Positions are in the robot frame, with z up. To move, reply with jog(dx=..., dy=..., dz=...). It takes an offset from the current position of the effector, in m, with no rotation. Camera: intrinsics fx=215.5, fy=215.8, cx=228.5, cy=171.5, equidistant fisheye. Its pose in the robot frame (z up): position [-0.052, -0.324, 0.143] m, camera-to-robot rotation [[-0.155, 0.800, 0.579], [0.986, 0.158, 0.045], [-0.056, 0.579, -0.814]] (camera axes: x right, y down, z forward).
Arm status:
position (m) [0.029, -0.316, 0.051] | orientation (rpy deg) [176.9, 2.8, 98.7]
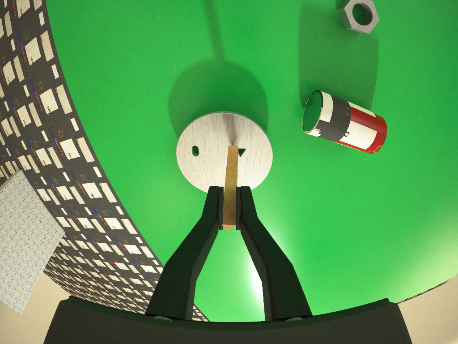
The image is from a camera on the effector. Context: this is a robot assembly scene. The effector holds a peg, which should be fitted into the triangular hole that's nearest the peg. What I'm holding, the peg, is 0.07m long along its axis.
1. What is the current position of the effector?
[0.029, -0.316, 0.051]
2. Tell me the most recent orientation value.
[176.9, 2.8, 98.7]
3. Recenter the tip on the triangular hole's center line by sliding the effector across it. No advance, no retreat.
jog(dx=0.003, dy=0.006, dz=0.000)
